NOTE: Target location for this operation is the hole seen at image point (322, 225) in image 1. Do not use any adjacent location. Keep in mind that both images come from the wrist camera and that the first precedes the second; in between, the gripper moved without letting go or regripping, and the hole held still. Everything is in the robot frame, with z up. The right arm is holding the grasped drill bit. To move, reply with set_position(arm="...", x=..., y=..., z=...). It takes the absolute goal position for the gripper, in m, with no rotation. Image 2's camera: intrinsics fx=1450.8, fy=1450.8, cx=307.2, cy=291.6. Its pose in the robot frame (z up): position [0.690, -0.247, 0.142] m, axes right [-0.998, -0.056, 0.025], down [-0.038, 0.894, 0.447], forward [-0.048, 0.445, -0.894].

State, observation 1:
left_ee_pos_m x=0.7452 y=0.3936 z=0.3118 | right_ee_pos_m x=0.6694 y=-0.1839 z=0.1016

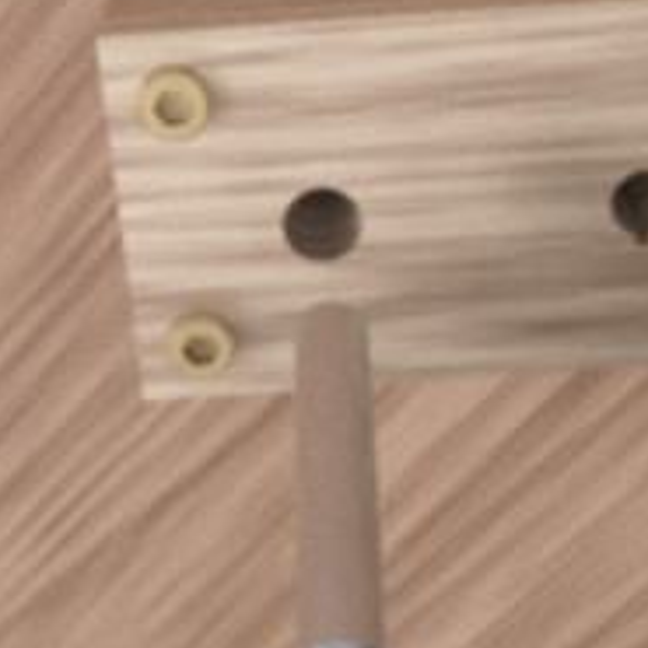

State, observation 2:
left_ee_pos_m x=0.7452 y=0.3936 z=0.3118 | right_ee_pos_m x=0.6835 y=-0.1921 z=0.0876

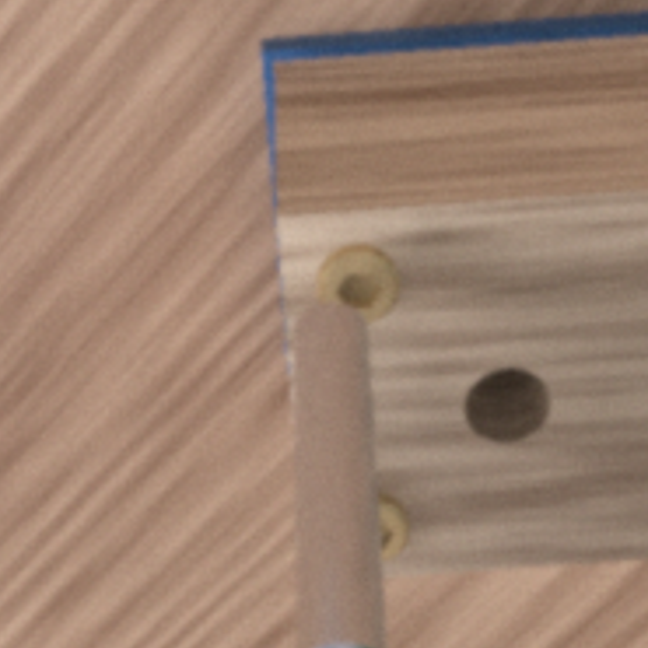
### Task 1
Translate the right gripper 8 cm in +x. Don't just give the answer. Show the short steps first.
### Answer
Now at x=0.6835 y=-0.1921 z=0.0876
Move by x=0.0800 y=0.0000 z=0.0000
x: 0.6835 + 0.0800 = 0.7635
y: -0.1921 + 0.0000 = -0.1921
z: 0.0876 + 0.0000 = 0.0876
=> set_position(arm="right", x=0.7635, y=-0.1921, z=0.0876)

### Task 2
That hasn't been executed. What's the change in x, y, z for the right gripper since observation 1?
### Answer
x=0.0141 y=-0.0082 z=-0.0140
